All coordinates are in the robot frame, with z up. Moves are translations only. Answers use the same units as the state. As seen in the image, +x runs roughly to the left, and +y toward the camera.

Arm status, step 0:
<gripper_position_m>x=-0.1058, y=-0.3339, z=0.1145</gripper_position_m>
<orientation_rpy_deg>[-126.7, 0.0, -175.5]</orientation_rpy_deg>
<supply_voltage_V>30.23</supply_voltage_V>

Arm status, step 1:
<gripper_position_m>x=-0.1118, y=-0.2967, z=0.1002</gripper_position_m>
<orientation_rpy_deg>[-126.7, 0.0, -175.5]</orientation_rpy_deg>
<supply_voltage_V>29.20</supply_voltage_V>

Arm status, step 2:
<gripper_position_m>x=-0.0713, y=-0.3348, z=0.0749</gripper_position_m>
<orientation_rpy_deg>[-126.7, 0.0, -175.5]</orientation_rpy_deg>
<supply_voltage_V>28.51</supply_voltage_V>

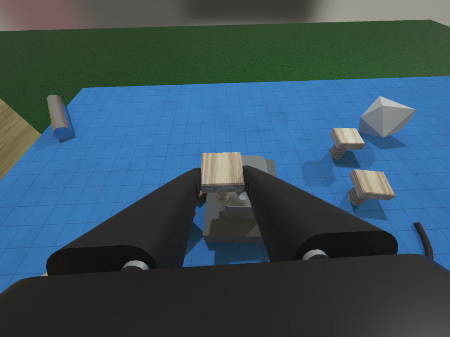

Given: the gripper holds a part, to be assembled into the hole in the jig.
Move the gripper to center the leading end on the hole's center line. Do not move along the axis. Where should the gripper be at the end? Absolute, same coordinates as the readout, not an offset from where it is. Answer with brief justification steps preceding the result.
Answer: Now at x=-0.0713, y=-0.3348, z=0.0749
Move by x=-0.0194, y=-0.0052, z=0.0000
x: -0.0713 - 0.0194 = -0.0907
y: -0.3348 - 0.0052 = -0.3400
z: 0.0749 + 0.0000 = 0.0749
=> x=-0.0907, y=-0.3400, z=0.0749

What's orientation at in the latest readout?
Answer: [-126.7, 0.0, -175.5]

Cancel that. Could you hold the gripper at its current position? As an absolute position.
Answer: x=-0.0713, y=-0.3348, z=0.0749
